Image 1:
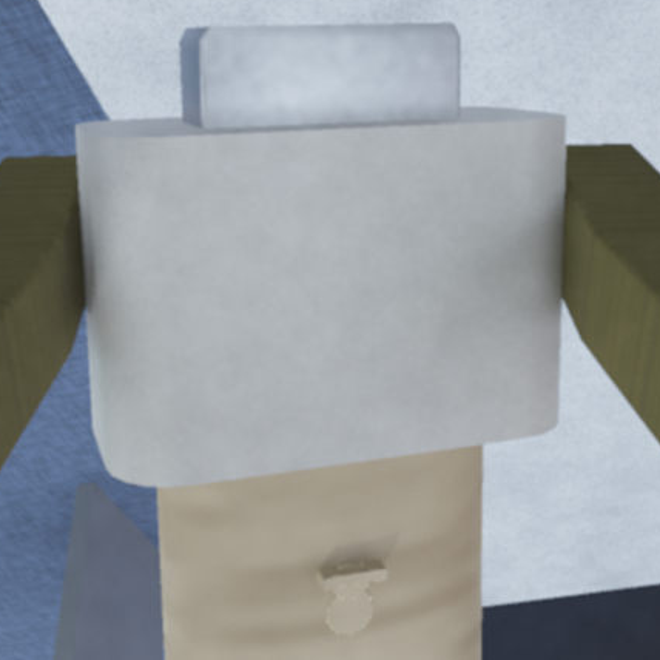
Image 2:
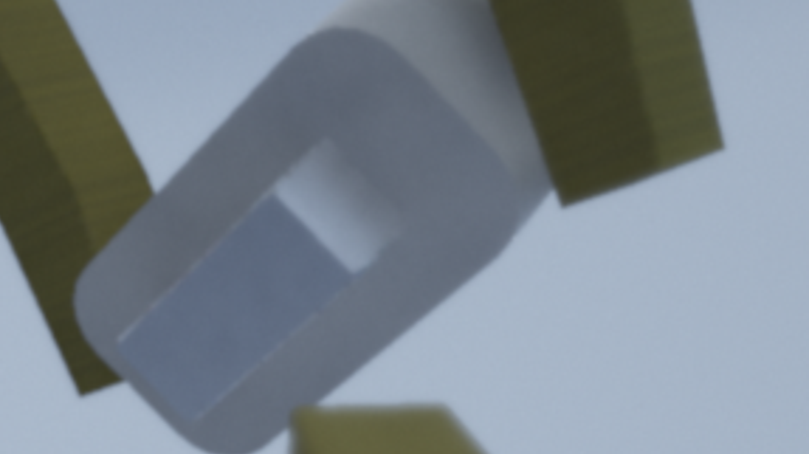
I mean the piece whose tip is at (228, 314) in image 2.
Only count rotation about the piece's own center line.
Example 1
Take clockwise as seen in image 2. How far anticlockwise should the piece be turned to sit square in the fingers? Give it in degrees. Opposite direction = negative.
-16
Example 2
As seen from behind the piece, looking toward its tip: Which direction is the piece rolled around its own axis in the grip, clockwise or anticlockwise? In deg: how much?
16° clockwise
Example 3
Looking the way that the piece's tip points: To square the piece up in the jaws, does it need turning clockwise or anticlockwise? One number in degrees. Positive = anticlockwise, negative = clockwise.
16
